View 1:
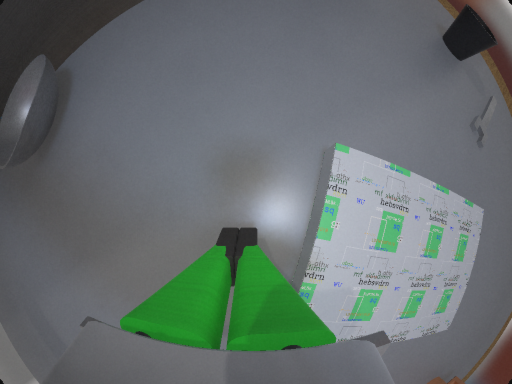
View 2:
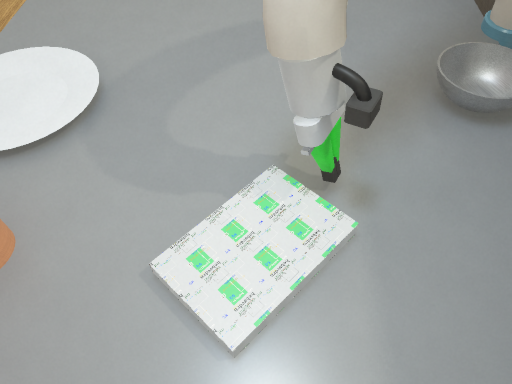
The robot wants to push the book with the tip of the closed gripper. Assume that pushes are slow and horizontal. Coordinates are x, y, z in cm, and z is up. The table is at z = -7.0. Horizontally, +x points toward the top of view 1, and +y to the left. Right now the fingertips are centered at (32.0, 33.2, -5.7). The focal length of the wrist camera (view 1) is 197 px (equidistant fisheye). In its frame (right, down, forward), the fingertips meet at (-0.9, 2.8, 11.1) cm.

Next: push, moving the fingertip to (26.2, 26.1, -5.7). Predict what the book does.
It slides, and turns counterclockwise by about 20° (seen from above).

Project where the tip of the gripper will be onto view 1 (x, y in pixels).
(345, 314)

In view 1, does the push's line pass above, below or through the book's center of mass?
Below it
